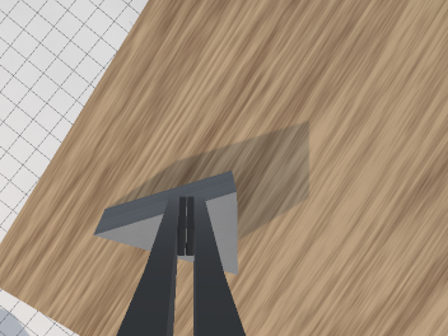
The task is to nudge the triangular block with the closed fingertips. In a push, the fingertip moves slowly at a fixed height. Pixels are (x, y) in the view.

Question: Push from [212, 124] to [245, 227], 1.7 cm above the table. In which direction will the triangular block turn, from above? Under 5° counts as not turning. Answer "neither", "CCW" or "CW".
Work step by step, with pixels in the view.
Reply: In the view, it goes mostly down.
The center of mass is at [189, 220].
The push's line passes right of the center of mass.
Pushing down, right of the center of mass, turns it clockwise.
Answer: CW
